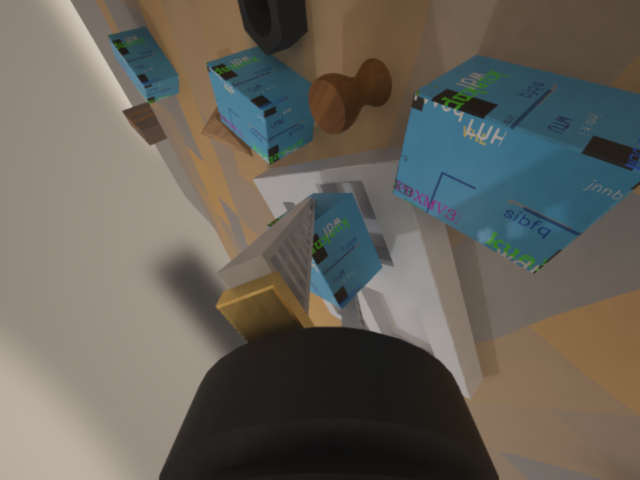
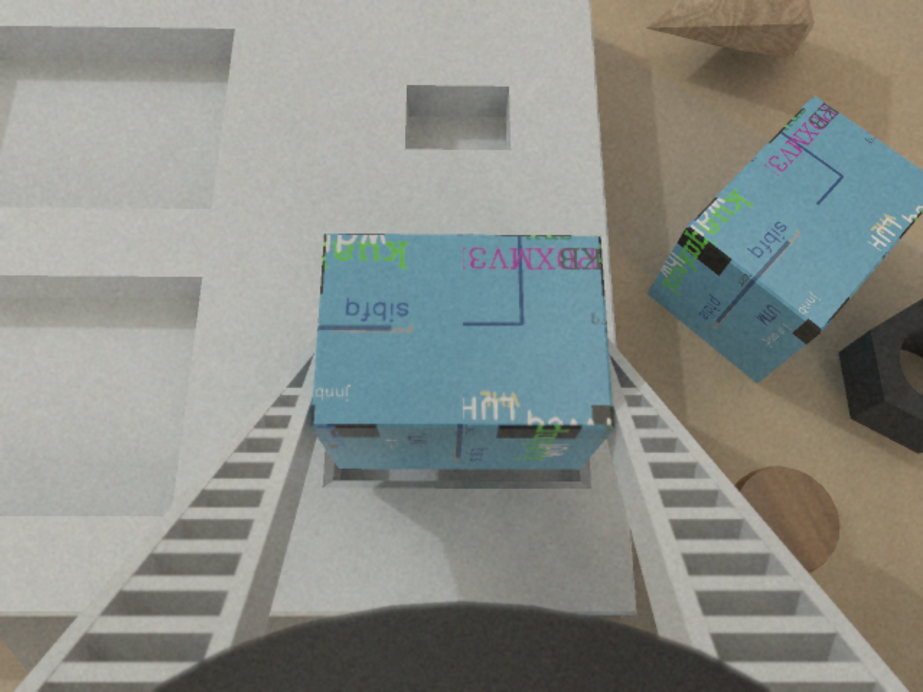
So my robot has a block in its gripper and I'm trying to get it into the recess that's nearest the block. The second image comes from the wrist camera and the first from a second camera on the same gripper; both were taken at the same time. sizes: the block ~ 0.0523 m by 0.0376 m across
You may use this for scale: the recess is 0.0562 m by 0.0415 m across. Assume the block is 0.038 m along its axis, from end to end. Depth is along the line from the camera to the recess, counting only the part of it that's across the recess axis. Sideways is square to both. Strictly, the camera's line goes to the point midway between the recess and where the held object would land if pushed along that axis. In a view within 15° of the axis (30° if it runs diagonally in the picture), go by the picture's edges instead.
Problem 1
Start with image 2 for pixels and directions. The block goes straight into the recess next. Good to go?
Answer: Yes. It's lined up and straight, so guide it straight in.
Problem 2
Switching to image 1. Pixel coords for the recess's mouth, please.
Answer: [353, 224]
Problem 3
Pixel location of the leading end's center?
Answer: [347, 229]
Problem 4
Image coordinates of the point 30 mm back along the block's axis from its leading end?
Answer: [313, 257]
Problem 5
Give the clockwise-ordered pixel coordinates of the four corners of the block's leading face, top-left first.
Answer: [314, 193], [352, 193], [382, 265], [344, 255]
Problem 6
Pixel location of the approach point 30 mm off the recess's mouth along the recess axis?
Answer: [320, 251]
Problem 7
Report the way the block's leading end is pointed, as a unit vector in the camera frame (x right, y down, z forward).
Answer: [0.70, -0.58, 0.42]
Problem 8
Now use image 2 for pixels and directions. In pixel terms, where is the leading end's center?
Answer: [459, 387]
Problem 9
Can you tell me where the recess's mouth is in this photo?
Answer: [457, 391]
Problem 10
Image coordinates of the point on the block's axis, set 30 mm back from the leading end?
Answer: [462, 341]
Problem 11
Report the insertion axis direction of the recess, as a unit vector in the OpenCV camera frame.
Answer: [-0.02, 0.35, 0.94]
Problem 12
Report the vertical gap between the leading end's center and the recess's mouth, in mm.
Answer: 6 mm
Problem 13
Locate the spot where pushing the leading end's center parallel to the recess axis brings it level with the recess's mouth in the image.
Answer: [459, 395]
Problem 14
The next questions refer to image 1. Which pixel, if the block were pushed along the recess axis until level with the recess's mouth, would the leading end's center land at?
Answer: [354, 223]
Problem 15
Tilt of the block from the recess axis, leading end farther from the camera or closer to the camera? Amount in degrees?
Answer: 0°
